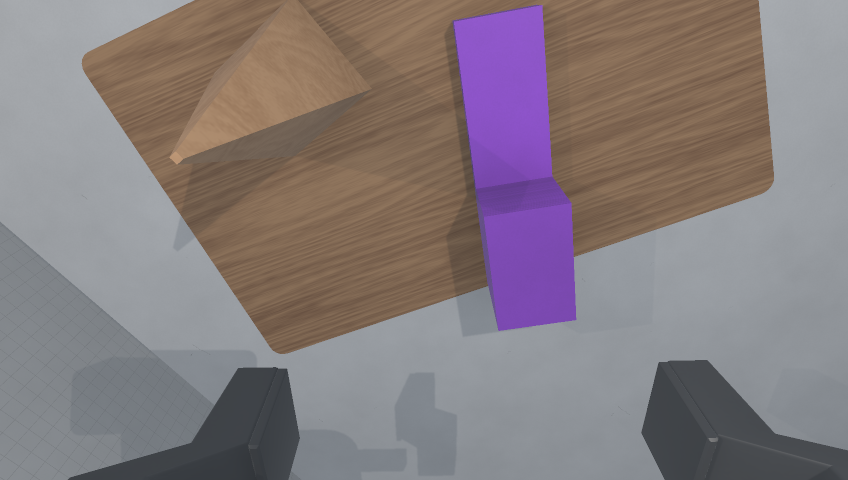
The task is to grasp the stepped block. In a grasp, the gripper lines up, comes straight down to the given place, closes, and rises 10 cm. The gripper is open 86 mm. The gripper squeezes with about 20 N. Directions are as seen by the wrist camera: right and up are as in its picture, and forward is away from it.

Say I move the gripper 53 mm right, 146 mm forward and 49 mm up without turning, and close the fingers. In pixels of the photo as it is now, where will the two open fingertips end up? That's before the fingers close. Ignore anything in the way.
(464, 223) and (624, 220)

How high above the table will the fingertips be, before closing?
36 mm

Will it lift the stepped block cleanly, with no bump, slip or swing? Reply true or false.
true

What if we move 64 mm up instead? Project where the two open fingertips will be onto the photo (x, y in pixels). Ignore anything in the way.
(294, 139) and (648, 132)

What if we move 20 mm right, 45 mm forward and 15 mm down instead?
(388, 403) and (645, 399)

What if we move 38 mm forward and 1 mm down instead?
(325, 366) and (594, 361)

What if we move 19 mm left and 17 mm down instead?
(216, 475) and (570, 469)

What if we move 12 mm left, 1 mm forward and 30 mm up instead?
(247, 281) and (599, 275)

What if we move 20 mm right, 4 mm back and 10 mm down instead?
(375, 450) and (743, 445)
